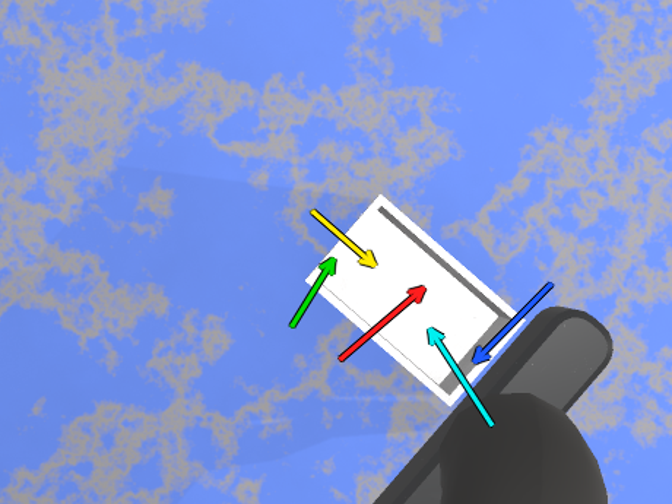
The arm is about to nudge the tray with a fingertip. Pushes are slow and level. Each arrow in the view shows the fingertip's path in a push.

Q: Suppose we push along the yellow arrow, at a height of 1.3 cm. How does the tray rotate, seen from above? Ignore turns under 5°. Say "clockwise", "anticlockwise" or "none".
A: none
